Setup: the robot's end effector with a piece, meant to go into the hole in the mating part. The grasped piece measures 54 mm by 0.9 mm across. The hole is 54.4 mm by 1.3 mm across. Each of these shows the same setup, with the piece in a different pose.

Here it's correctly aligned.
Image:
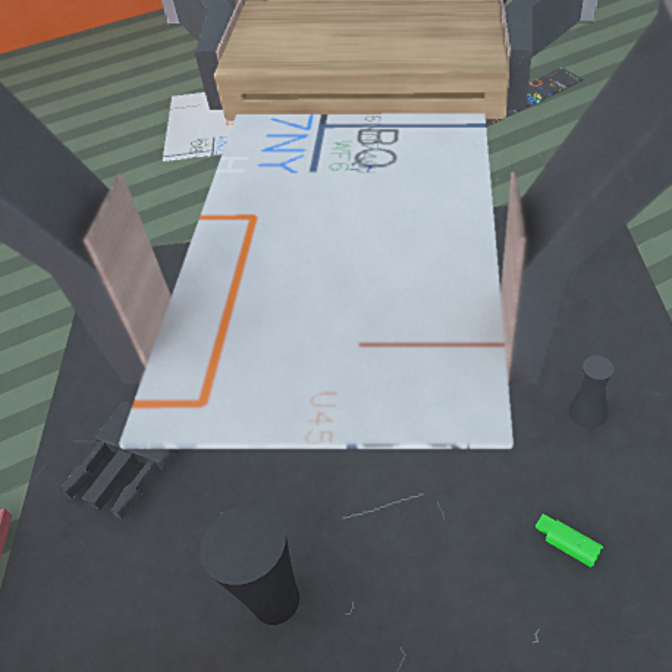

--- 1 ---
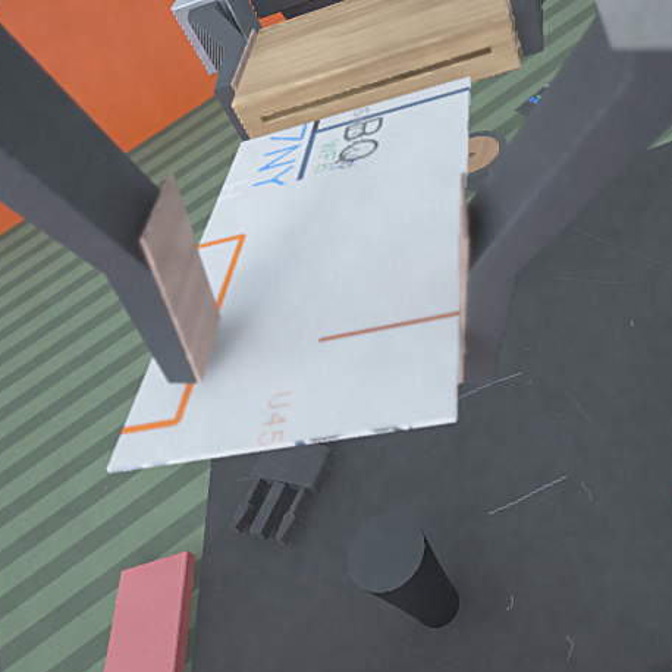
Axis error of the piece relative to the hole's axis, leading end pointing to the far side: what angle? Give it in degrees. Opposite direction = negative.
-1

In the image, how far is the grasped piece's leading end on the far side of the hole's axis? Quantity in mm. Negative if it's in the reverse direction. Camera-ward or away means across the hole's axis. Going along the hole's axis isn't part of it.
2.4

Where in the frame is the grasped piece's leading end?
x=350, y=112

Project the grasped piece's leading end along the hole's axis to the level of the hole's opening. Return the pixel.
x=353, y=93

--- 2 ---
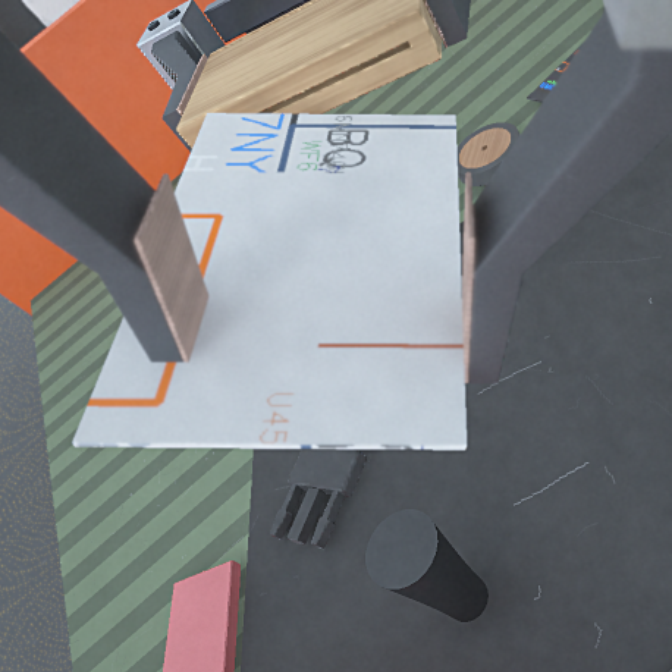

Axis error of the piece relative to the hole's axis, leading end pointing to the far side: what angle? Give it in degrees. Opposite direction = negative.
0

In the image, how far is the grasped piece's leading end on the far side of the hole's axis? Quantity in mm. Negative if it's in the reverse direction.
-3.1

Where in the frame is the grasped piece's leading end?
x=331, y=115

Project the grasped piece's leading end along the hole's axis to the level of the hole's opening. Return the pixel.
x=336, y=92

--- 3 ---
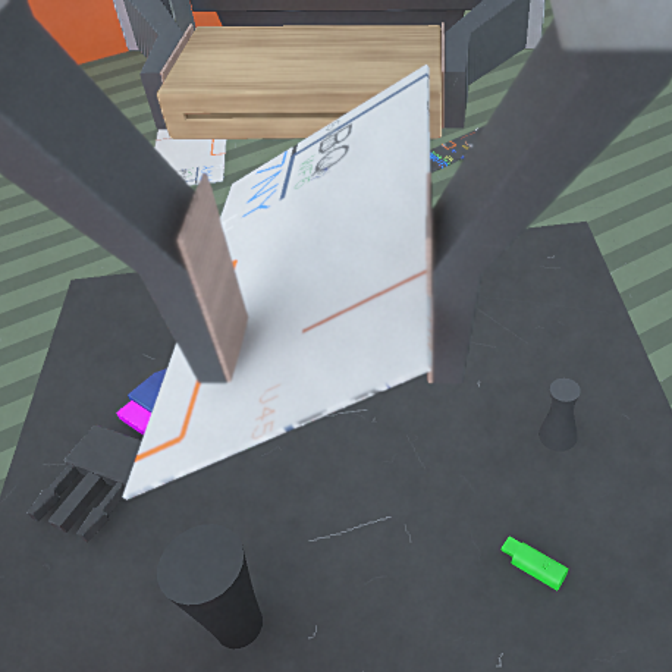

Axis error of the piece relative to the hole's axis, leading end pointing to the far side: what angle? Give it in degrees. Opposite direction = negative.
1

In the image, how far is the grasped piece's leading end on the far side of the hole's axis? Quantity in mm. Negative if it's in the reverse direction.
-3.7

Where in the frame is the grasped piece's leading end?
x=324, y=129

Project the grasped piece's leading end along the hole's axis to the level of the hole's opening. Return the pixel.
x=329, y=109
